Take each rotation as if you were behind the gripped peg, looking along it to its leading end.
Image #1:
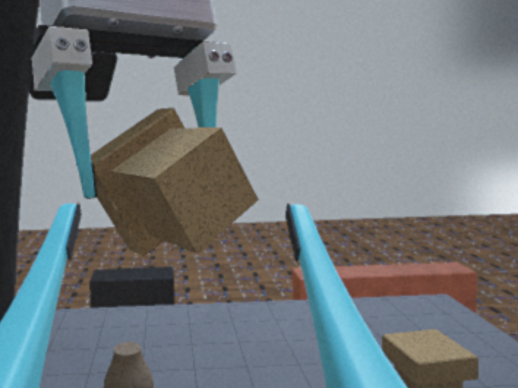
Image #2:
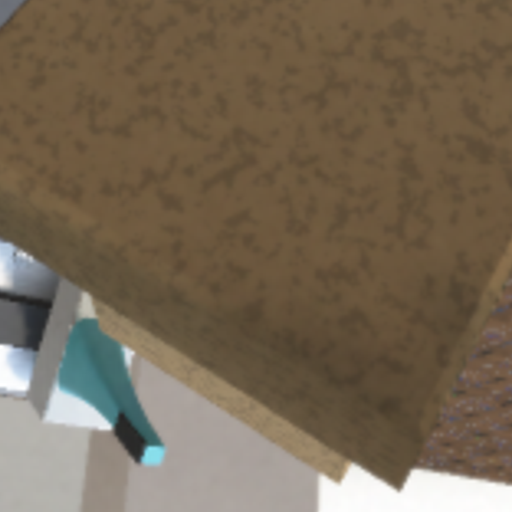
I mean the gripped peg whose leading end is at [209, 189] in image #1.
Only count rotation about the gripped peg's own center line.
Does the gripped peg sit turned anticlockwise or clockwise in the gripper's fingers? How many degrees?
Clockwise, 32°
